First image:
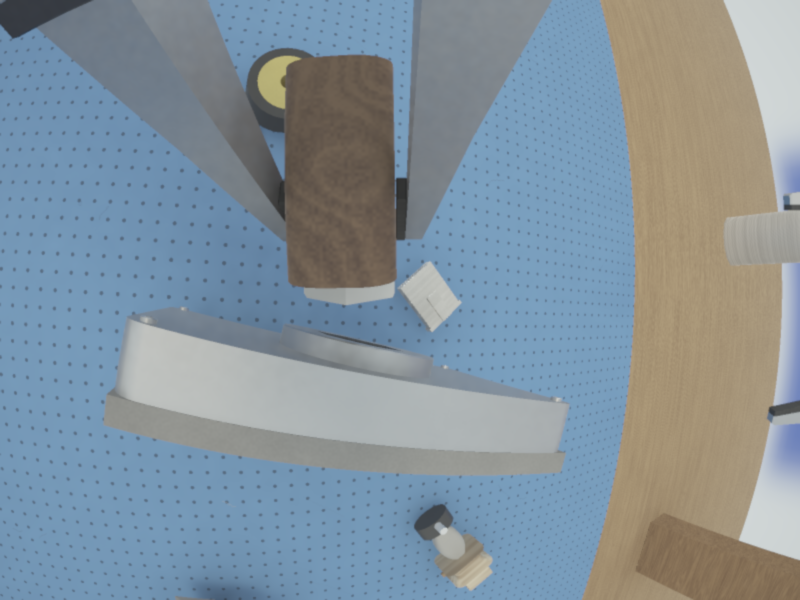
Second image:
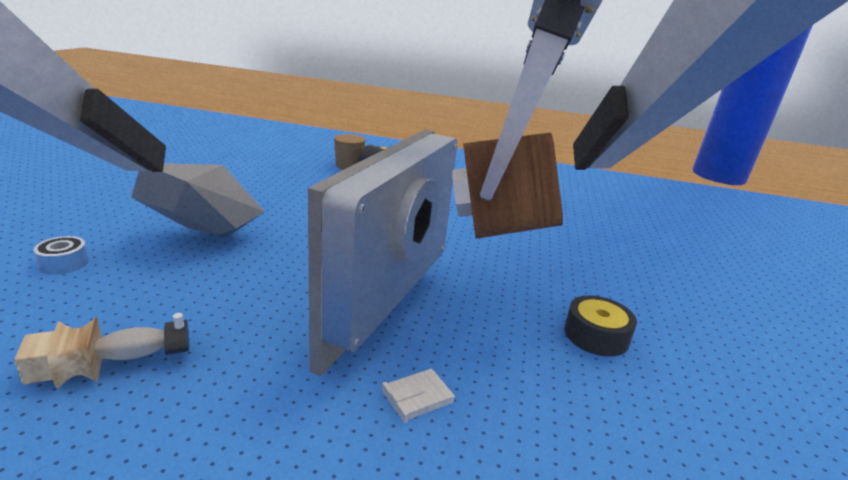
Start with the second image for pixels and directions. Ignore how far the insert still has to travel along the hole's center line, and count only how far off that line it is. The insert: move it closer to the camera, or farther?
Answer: Closer
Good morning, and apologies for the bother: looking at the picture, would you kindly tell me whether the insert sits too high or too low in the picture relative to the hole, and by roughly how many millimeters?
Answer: Too high, by 20.0 mm
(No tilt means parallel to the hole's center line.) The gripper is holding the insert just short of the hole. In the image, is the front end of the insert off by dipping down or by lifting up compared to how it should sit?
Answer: down
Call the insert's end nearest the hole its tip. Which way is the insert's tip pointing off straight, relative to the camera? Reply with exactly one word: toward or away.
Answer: toward
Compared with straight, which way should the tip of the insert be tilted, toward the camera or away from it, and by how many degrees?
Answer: Away from the camera, 13°
